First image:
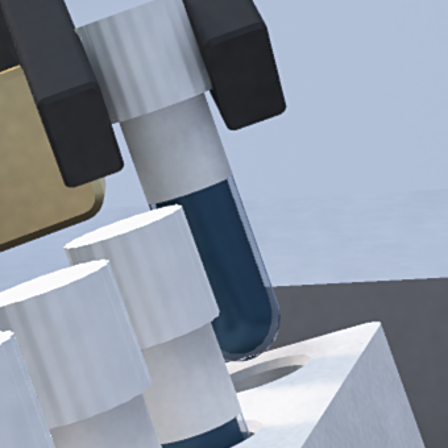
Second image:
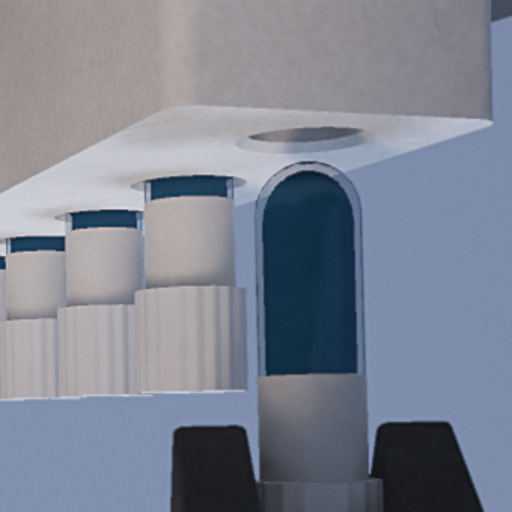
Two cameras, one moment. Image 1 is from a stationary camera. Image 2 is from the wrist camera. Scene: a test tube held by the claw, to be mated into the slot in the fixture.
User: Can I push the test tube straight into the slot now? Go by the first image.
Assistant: Yes. It's lined up and straight, so slide it straight in.
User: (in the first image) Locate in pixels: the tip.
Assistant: (250, 358)
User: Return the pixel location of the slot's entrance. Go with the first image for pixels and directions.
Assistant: (255, 375)
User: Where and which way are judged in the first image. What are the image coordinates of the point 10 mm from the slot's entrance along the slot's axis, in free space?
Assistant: (224, 288)
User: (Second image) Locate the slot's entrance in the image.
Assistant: (305, 140)
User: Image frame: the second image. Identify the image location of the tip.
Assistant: (306, 162)
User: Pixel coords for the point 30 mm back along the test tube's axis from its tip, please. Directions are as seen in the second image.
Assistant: (314, 493)
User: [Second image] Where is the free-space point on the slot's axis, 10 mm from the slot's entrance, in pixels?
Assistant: (307, 250)
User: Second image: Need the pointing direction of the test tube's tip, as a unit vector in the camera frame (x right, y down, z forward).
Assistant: [-0.02, -1.00, 0.01]
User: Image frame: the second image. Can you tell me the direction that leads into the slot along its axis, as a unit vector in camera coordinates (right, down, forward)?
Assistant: [-0.02, -1.00, 0.01]
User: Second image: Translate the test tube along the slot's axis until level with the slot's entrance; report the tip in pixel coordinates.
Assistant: (305, 140)
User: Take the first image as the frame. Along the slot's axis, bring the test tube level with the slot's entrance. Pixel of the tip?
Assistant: (256, 375)
